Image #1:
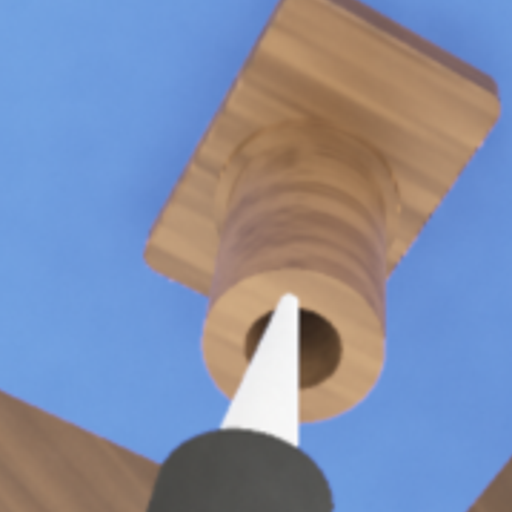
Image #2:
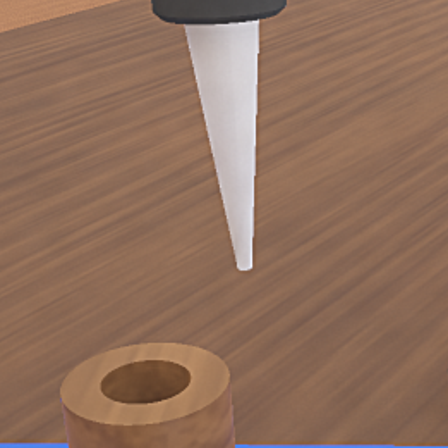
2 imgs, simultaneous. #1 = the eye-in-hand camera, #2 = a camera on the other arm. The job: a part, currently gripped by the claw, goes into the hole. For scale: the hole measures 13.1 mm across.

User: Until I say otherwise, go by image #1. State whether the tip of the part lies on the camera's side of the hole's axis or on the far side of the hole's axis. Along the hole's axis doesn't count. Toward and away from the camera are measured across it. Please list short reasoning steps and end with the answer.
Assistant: Image #1: tip at [289, 302], hole at [293, 349]
Image #2: tip at [244, 267], hole at [145, 381]
Let g be the gap along the axis, d the offset away from image #1's camera, and s the offset to the right in image #1
s ≈ -1.1 mm
In image #1 it looks -5.4 mm out along the axis: 0.55 g + 0.83 d = -5.4
In image #2 it looks 14.7 mm out along the axis: 0.88 g - 0.07 d - 0.48 s = 14.7
Solving: g = 14.8 mm, d = -16.3 mm
=> camera's side
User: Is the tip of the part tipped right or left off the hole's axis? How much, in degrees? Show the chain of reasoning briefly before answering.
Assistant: Tip at [289, 302]
30 mm back along its center line: [254, 457]
If it were straight, that would be at [273, 457]
The difference has a component of 18.9 px left
At about 9.77 px/mm, that's 18.9 / 9.77 = 1.9 mm
Its back end leans asin(1.9 / 30) = 4° that way, so its tip points right
=> 4° right
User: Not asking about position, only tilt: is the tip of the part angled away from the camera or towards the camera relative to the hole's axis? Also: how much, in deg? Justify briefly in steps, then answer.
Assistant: If it were straight, the part would be seen about 32° from end-on
It's seen about 32° from end-on
Its back end leans 32 - 32 = 0°
=> 0°
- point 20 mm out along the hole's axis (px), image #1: [284, 440]
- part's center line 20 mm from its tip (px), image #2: [232, 133]
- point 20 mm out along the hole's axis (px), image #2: [131, 255]
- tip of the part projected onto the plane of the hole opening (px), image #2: [251, 357]
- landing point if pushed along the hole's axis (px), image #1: [296, 240]
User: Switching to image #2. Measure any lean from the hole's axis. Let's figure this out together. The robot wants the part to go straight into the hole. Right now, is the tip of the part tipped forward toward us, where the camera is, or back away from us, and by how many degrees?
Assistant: Forward toward us, 4 degrees.
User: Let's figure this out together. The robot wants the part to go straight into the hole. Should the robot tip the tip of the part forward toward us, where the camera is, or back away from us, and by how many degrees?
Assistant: Back away from us, 4 degrees.
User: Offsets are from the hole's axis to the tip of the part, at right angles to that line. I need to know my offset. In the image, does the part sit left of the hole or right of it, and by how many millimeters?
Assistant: Right of it, 15.7 mm
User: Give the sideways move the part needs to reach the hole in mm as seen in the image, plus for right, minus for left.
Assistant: -15.7 mm
